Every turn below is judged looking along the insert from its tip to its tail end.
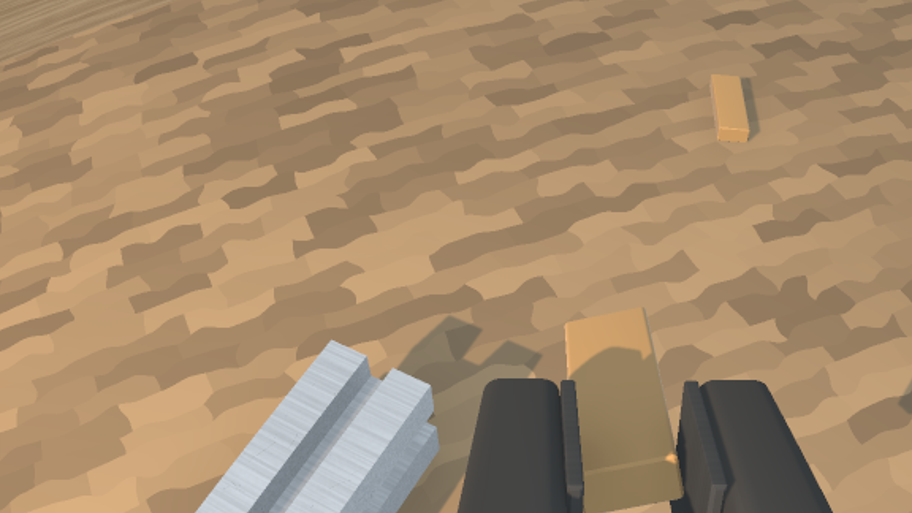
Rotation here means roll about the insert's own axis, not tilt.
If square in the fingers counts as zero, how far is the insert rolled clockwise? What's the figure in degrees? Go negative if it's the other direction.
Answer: 14
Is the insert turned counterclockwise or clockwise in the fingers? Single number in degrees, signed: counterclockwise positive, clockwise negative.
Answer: -14
